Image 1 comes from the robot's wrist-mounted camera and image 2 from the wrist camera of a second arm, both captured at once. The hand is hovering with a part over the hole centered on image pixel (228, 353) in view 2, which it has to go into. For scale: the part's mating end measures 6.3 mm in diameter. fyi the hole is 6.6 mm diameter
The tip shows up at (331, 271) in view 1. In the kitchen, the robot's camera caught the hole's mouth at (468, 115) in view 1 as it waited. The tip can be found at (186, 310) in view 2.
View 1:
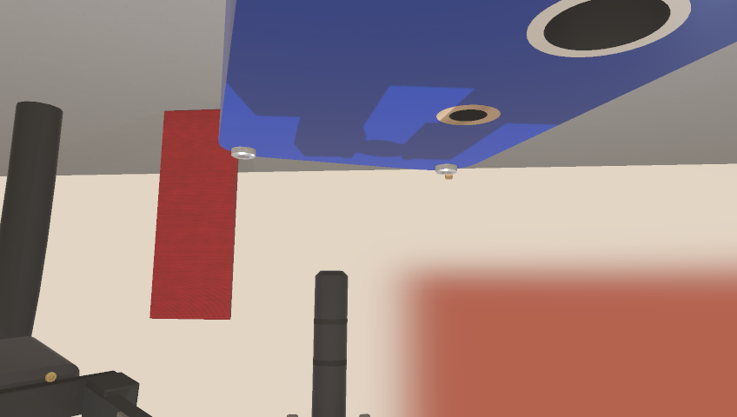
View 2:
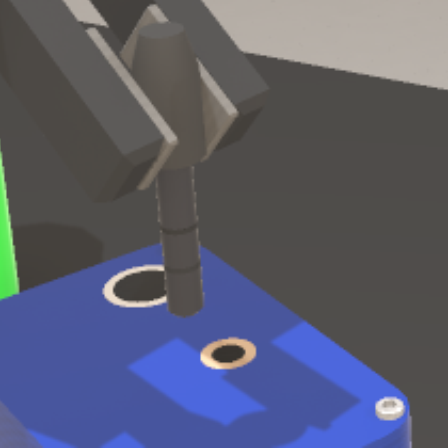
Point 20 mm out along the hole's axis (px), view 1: (470, 229)
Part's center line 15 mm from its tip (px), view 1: (330, 350)
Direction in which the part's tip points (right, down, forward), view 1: [0.01, -0.99, 0.16]
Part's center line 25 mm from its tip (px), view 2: (174, 181)
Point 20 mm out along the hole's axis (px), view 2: (221, 263)
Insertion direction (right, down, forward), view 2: [0.02, 0.95, 0.31]
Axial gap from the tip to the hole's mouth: 26.6 mm
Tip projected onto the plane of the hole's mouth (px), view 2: (197, 440)
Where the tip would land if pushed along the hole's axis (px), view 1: (334, 137)

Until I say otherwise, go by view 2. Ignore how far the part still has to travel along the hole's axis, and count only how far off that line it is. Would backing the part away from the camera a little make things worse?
No

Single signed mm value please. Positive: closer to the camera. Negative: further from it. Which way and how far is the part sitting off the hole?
27.6
